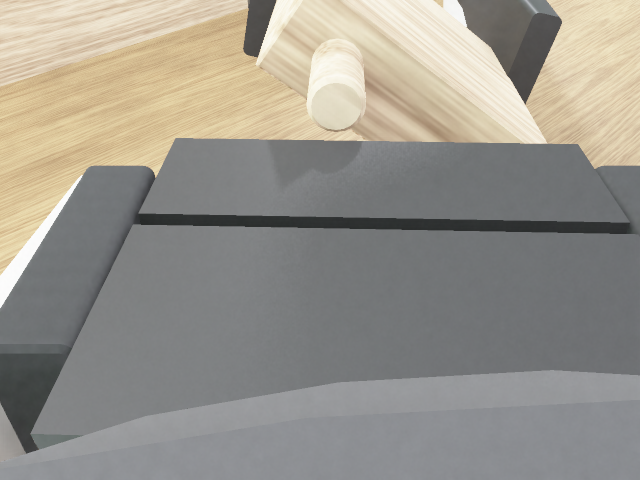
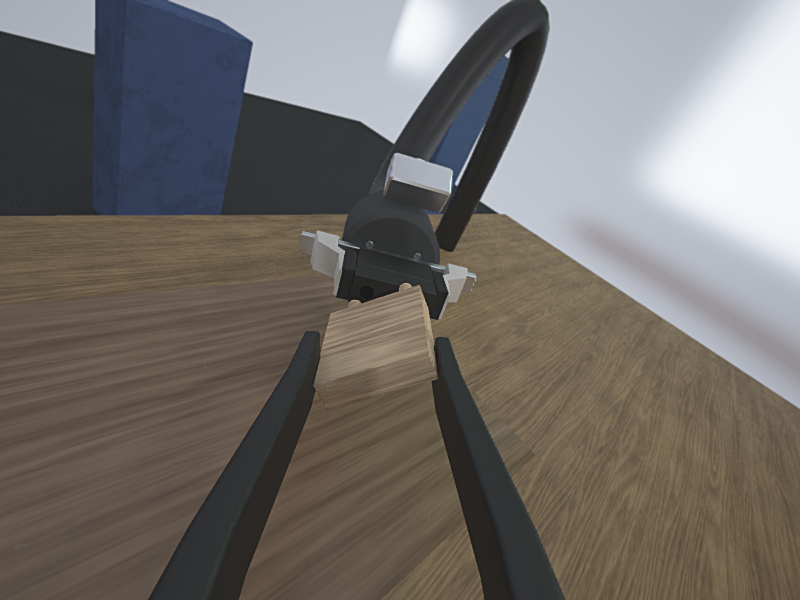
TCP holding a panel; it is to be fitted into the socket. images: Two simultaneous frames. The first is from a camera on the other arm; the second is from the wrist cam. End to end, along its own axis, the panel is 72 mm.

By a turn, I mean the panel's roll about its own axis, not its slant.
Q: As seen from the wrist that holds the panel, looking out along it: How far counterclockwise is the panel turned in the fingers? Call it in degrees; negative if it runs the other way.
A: 24

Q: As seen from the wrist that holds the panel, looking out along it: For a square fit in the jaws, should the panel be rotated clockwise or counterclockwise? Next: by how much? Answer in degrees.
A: clockwise, 24 degrees
